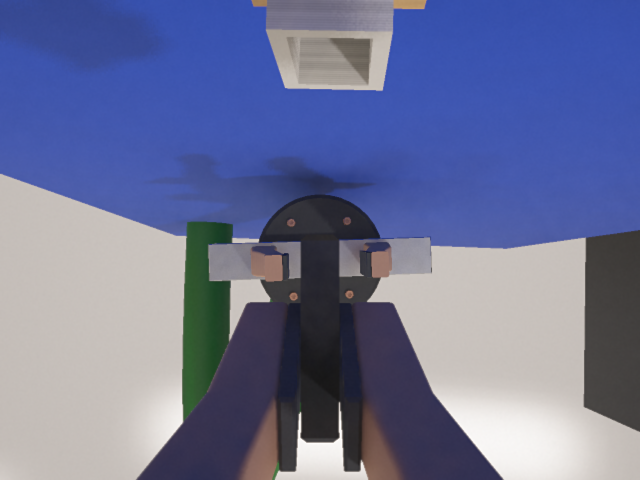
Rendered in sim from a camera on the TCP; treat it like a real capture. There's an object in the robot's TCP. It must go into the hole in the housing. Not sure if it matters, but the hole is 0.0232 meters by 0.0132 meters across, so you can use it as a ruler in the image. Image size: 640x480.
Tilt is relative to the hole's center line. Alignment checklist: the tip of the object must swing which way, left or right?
right
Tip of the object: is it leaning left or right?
Left.
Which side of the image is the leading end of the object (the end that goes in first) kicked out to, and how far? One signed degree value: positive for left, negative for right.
2.1°
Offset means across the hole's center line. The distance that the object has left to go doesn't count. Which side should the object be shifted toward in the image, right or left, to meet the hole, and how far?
Right, 1 mm
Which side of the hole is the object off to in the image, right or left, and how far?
Left, 1 mm
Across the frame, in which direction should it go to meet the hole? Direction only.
right
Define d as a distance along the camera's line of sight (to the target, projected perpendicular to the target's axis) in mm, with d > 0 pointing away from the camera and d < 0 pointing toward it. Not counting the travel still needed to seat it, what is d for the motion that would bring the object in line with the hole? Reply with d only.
-7
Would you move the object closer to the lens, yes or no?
Yes
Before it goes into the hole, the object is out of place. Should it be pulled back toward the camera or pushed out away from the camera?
Pulled back
